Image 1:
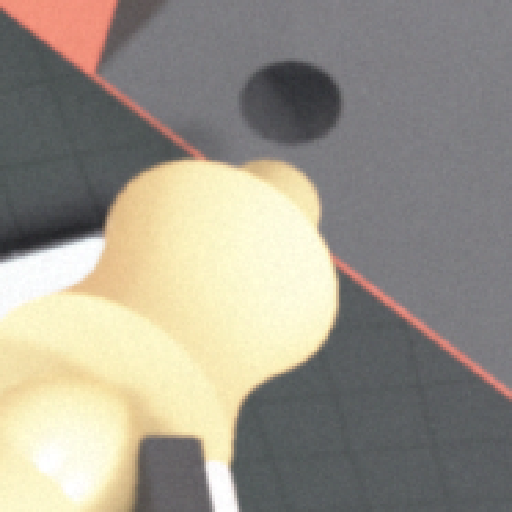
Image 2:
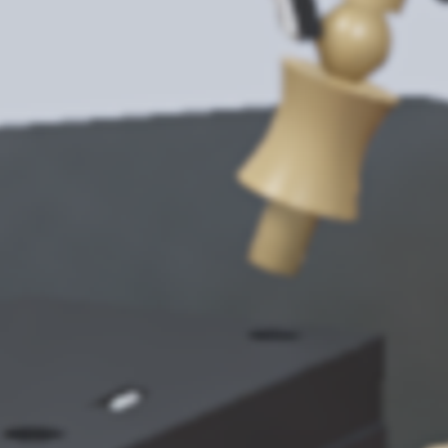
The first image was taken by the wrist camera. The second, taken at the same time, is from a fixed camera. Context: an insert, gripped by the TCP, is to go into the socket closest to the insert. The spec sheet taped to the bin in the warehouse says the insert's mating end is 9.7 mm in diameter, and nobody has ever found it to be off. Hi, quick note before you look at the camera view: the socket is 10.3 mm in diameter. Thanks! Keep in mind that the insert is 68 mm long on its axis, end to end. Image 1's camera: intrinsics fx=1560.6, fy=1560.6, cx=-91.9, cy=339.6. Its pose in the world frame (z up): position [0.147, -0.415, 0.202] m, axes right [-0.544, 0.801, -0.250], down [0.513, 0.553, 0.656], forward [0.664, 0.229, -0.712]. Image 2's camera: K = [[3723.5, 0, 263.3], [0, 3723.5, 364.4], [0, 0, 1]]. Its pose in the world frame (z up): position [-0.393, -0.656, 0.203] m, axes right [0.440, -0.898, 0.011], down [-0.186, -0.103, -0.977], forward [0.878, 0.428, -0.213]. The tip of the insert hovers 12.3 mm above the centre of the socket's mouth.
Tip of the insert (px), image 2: (273, 266)
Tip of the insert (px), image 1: (274, 201)
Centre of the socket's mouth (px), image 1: (290, 104)
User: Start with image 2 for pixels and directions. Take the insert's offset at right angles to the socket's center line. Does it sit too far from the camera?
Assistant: Yes.
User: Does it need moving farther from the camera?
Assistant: No.
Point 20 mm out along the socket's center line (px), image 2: (276, 229)
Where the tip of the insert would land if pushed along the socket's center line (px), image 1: (284, 132)
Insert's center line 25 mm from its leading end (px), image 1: (166, 333)
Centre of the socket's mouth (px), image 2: (274, 334)
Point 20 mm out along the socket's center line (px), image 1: (274, 219)
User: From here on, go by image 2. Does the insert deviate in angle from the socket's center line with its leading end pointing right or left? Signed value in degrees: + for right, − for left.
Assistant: -19
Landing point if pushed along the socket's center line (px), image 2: (272, 331)
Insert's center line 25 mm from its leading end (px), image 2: (317, 141)
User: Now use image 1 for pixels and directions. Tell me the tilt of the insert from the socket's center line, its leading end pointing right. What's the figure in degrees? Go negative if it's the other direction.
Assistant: 18
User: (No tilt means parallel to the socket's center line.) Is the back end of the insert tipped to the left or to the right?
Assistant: left
